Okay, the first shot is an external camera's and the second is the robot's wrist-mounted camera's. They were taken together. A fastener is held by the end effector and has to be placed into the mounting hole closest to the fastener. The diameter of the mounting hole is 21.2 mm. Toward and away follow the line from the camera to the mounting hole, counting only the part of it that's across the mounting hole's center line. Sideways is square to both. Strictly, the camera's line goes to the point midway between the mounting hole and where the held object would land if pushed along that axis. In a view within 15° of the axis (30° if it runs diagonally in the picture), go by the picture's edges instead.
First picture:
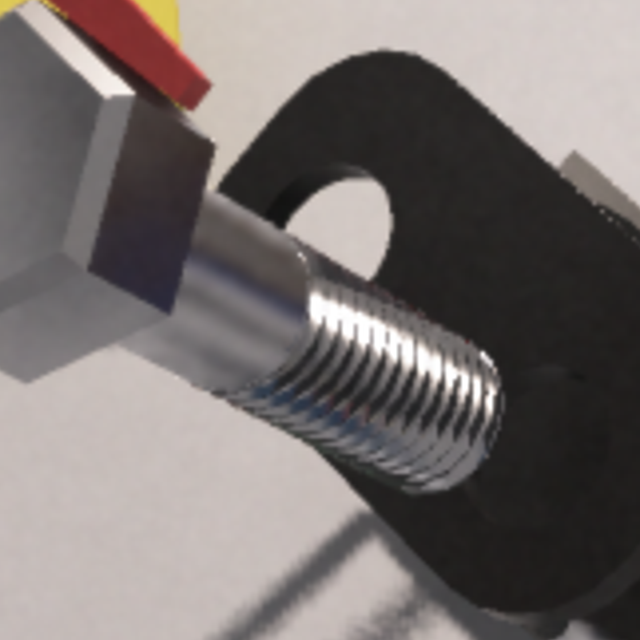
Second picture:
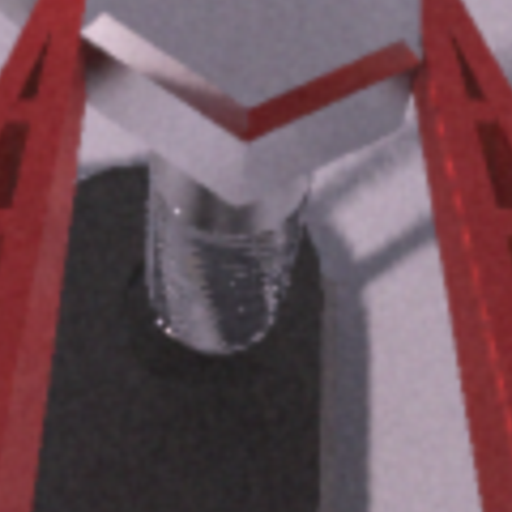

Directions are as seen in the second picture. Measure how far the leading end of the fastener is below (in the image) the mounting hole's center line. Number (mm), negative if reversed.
1
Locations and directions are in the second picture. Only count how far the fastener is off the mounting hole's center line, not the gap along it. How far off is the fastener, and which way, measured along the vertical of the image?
1 mm toward the bottom
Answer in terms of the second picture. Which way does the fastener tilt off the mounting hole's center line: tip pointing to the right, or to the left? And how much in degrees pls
Left, 2.1°
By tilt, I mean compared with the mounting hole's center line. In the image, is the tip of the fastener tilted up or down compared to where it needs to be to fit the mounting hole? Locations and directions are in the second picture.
down
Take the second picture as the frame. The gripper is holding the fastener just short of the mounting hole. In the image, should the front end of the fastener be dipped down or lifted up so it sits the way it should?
up
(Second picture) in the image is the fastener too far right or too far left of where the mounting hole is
too far right
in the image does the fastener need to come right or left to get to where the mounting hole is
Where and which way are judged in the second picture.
left
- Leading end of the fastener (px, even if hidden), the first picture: [436, 417]
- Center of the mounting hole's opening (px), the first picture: [534, 446]
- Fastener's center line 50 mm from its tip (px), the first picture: [202, 288]
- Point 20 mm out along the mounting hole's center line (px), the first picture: [452, 391]
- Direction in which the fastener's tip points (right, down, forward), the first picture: [0.48, 0.20, 0.85]
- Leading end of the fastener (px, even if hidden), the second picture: [216, 282]
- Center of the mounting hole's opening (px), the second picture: [191, 308]
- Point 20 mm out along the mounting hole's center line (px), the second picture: [190, 267]
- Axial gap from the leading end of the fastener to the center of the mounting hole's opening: 18 mm
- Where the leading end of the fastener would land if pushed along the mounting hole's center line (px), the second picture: [216, 317]
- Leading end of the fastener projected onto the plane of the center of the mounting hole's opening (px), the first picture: [509, 465]
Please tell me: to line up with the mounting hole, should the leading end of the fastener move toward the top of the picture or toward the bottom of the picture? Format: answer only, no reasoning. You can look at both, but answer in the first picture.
Up
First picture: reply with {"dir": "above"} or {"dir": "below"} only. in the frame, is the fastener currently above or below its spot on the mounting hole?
{"dir": "below"}
